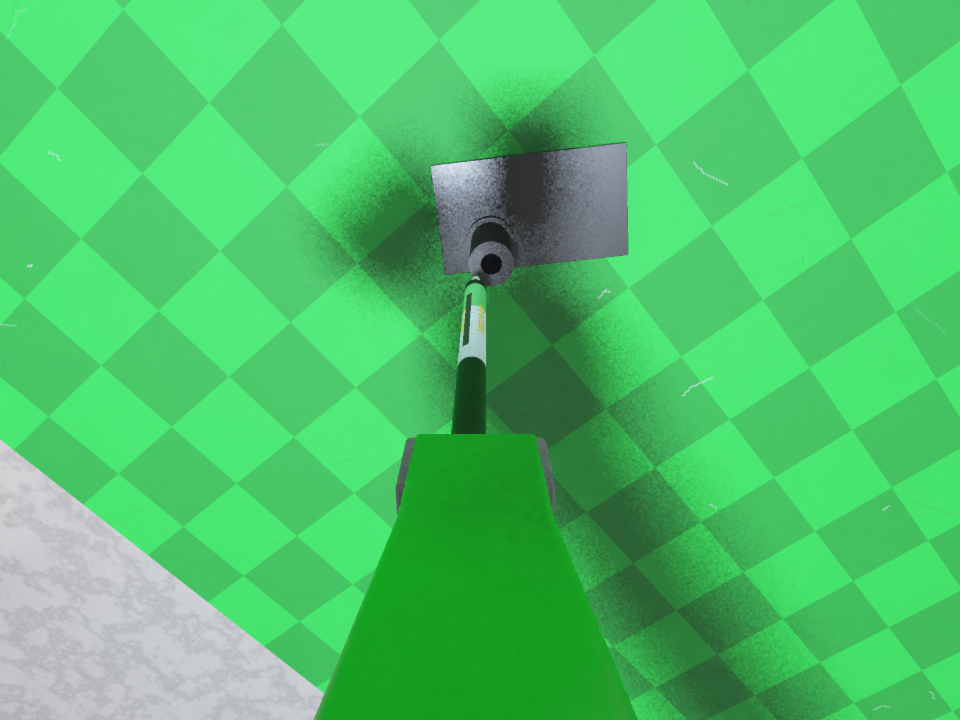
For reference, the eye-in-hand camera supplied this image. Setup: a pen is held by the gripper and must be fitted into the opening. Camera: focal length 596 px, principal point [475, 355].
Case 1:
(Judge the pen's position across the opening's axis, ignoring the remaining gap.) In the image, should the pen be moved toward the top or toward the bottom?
Top
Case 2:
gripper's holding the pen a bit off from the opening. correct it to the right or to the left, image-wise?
to the right
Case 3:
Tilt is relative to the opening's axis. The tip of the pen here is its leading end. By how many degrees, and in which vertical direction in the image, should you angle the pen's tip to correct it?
3.5° down
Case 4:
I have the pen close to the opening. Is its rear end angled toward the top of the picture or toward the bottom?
Bottom
